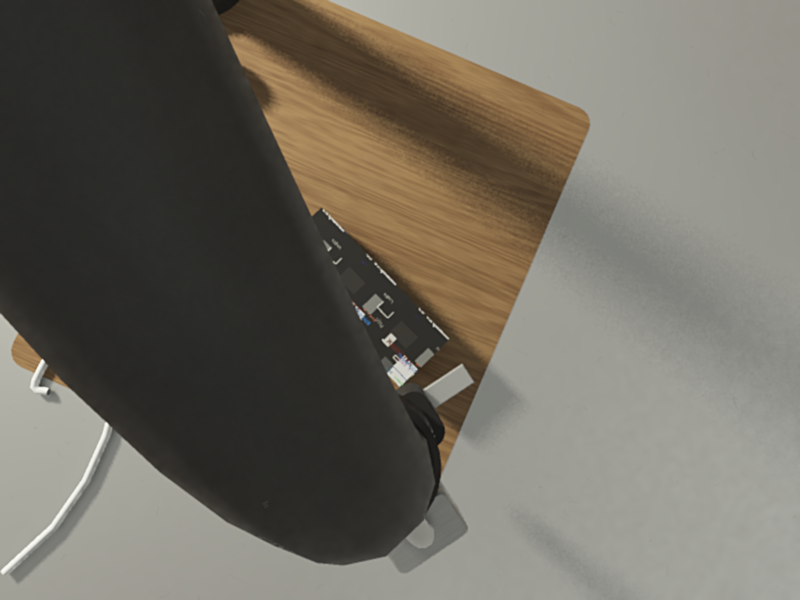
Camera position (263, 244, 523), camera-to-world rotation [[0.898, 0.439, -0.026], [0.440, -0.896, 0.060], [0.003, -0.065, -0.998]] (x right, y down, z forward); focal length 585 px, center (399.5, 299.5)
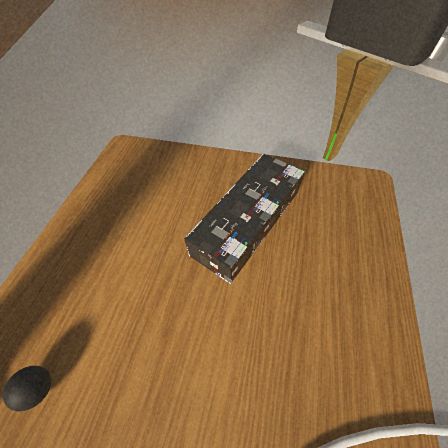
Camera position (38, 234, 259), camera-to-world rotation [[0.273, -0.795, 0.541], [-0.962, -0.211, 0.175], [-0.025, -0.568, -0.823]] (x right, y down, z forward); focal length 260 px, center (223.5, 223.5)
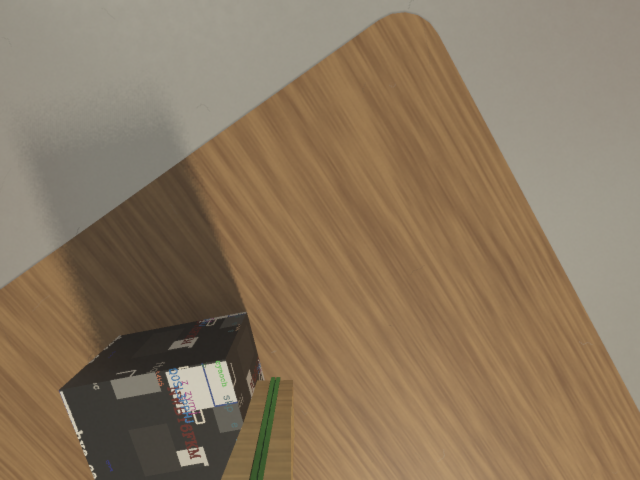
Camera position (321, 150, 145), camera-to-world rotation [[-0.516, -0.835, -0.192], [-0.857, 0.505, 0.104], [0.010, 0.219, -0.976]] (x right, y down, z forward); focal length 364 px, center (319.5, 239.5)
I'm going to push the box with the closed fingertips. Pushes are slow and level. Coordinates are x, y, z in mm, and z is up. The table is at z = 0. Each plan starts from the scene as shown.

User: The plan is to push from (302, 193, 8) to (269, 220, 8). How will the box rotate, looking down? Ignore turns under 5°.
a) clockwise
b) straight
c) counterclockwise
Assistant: b

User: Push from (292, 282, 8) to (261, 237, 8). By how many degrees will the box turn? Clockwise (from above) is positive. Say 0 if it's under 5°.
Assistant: 25

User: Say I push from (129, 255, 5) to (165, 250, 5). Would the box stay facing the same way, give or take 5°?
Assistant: Yes

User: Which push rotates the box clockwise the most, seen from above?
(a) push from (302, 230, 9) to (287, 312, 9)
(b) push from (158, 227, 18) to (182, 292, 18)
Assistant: (b)
